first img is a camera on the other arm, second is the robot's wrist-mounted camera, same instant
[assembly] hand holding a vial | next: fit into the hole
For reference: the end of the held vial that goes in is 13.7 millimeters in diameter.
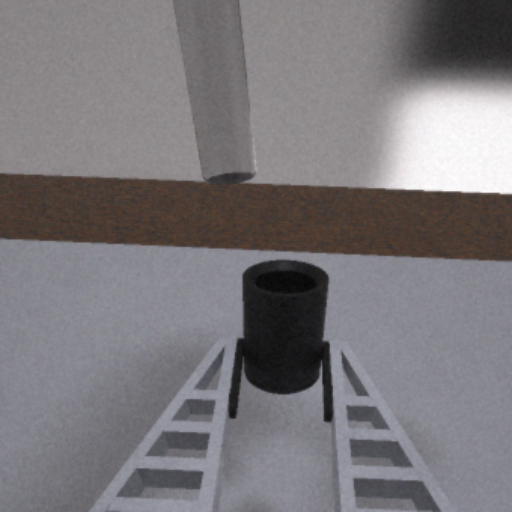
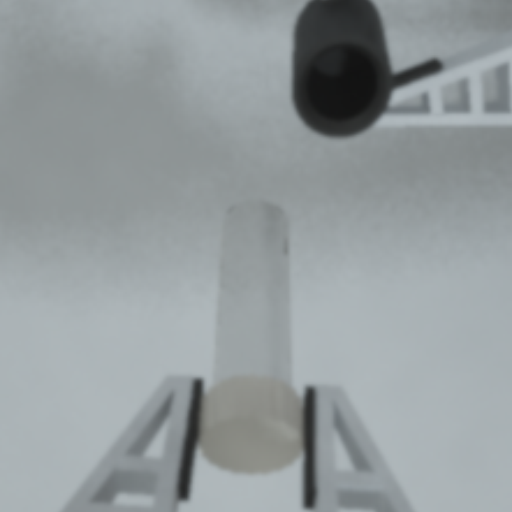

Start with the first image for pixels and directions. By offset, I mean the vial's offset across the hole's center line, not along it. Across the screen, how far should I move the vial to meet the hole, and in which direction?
13.4 mm to the right
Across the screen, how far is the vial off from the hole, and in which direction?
13.4 mm to the left
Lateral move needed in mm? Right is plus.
13.4 mm
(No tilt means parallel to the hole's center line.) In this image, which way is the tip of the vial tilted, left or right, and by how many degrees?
Right, 6 degrees
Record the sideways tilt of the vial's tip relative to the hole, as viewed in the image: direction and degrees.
Right, 6°
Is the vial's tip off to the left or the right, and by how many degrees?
The right, 6°
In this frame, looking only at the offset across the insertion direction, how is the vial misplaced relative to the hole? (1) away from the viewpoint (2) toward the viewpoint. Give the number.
1
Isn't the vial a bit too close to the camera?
No
